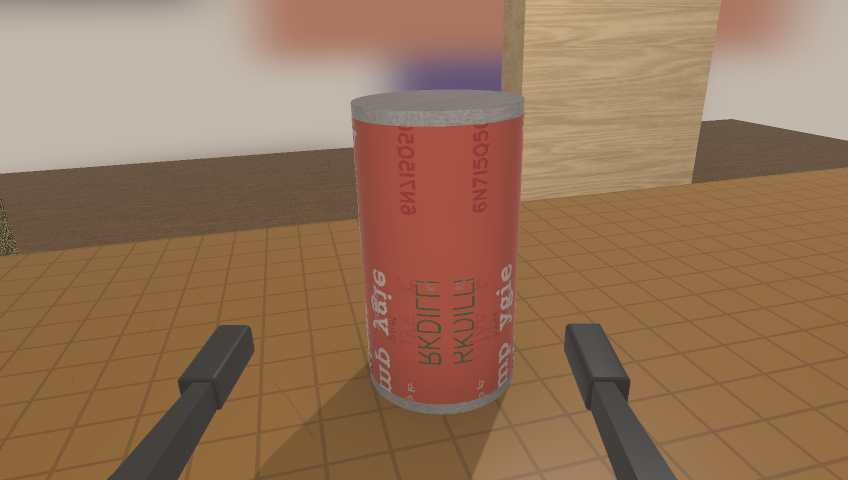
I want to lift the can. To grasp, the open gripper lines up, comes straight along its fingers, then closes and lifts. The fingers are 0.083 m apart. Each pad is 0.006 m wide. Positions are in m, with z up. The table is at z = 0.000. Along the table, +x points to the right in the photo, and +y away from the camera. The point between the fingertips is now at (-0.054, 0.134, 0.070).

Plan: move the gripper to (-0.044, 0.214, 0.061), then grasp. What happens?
It's held firmly, and lifts cleanly.

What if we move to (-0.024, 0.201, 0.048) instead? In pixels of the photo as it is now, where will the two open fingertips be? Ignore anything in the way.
(386, 296) and (596, 294)

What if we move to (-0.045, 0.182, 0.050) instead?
(323, 316) and (551, 315)

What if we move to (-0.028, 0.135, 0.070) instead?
(351, 335) and (663, 334)

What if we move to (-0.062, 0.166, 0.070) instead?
(257, 286) and (514, 284)

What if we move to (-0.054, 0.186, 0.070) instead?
(296, 261) and (528, 259)

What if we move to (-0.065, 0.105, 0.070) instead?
(165, 412) and (548, 413)

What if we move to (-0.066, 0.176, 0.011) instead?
(275, 415) and (493, 415)

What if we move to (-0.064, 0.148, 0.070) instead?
(234, 314) and (518, 313)
